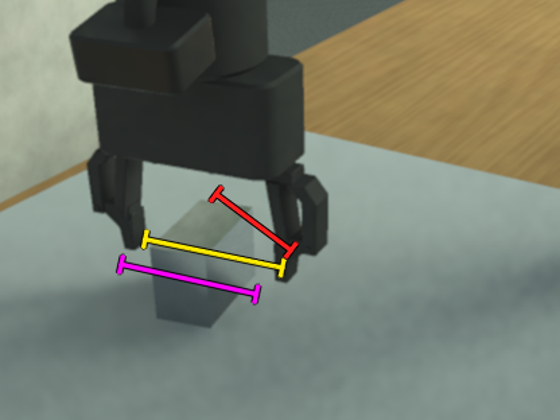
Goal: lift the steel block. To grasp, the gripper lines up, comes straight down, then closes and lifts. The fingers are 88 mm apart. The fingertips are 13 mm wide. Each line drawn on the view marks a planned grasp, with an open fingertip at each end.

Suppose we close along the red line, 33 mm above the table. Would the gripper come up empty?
Yes.
